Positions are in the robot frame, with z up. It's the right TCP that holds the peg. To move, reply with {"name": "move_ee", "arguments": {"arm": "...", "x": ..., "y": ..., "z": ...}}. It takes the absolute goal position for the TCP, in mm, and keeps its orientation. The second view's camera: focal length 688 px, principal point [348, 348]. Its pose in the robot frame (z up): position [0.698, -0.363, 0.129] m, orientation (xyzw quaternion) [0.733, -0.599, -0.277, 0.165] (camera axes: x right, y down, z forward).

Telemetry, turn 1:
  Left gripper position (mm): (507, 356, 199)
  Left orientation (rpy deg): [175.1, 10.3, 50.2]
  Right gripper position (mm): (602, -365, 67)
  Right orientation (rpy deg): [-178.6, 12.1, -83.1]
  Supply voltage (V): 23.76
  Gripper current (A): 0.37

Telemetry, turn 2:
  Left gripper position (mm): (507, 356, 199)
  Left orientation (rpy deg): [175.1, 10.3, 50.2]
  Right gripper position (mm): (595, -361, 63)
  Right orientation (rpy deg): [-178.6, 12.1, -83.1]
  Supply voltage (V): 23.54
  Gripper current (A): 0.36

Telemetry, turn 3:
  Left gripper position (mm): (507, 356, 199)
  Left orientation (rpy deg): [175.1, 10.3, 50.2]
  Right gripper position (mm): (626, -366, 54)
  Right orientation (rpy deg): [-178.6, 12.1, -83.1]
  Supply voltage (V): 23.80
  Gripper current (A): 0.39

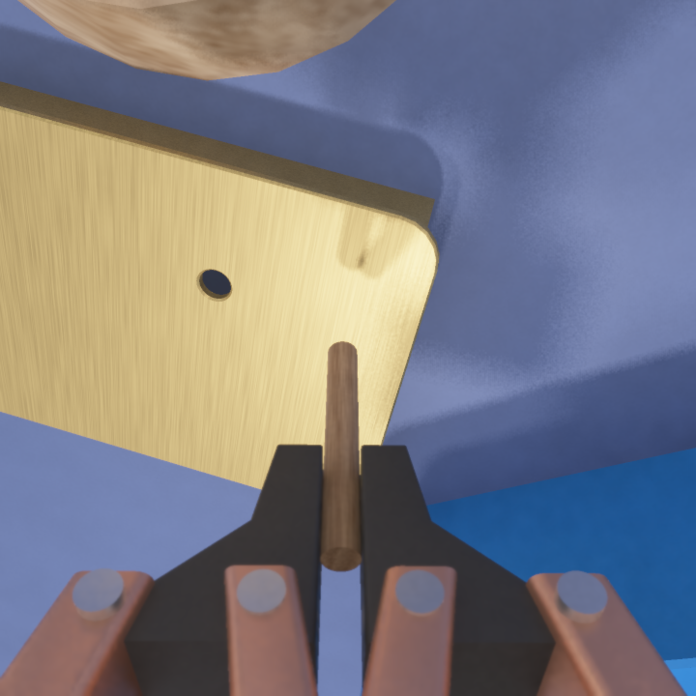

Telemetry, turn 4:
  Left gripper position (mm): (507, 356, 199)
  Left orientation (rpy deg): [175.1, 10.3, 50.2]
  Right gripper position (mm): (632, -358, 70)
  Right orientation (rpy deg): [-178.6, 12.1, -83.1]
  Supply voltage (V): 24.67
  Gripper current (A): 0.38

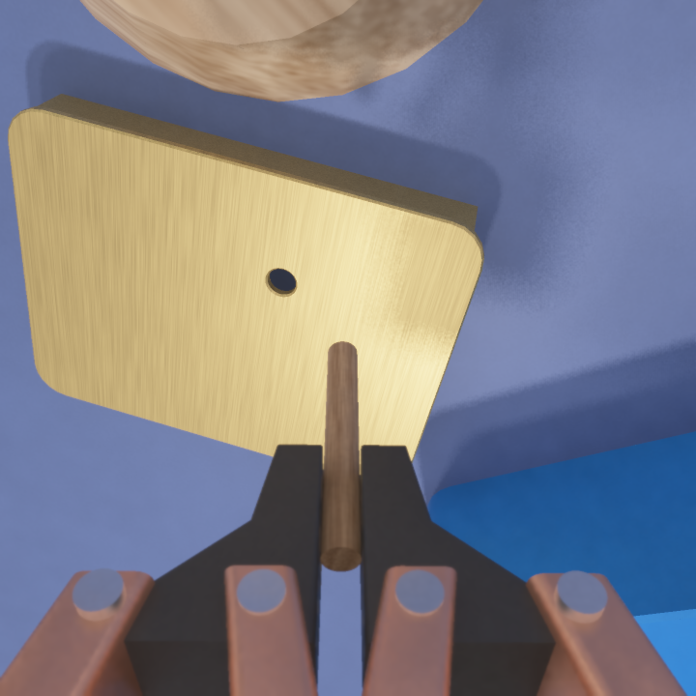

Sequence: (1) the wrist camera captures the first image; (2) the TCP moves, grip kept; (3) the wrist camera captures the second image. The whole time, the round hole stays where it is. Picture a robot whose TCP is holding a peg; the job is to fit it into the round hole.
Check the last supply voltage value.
24.67 V

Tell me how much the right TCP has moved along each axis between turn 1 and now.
(30, 7, 3)
